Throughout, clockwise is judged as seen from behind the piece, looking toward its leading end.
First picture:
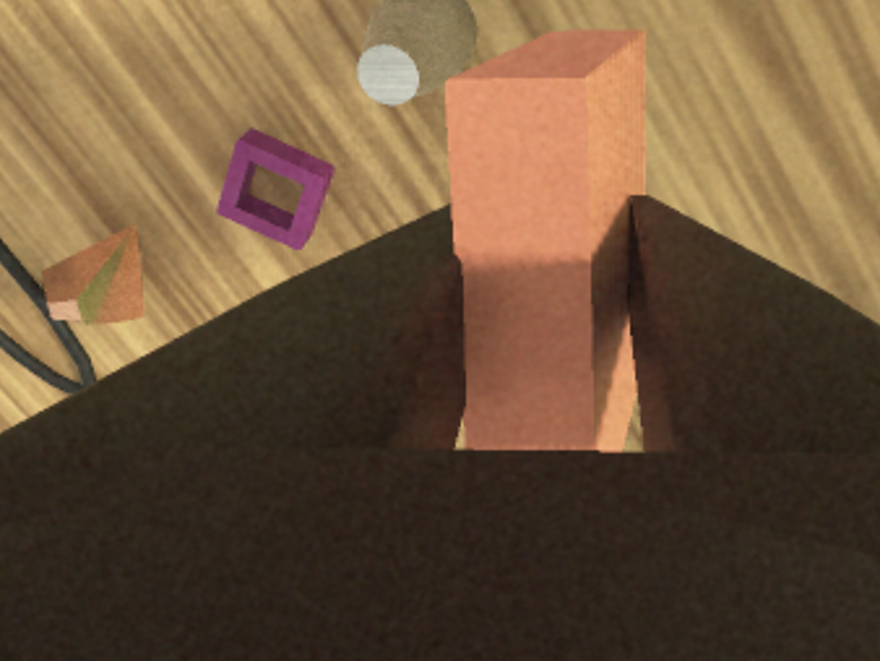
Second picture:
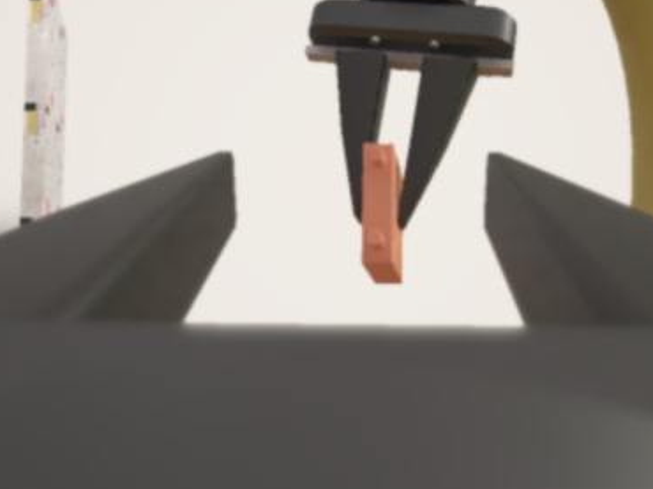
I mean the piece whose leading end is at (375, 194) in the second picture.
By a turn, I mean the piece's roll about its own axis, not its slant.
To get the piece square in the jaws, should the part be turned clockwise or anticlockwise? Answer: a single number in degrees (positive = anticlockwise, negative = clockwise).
9
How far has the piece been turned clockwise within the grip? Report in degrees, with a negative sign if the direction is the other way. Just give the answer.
9
